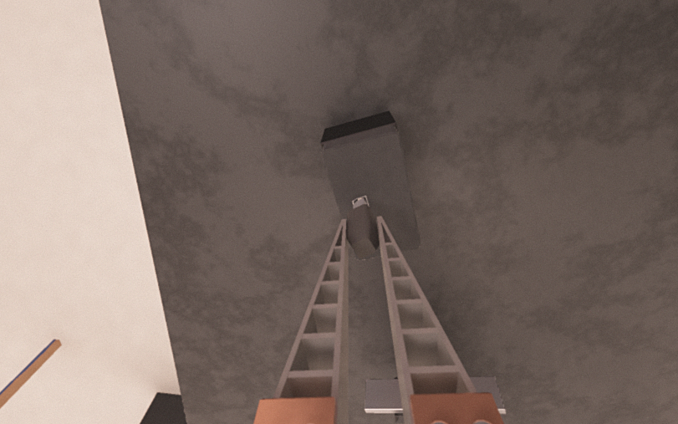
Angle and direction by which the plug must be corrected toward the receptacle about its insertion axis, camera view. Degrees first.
14° clockwise

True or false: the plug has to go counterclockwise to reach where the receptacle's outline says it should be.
False.
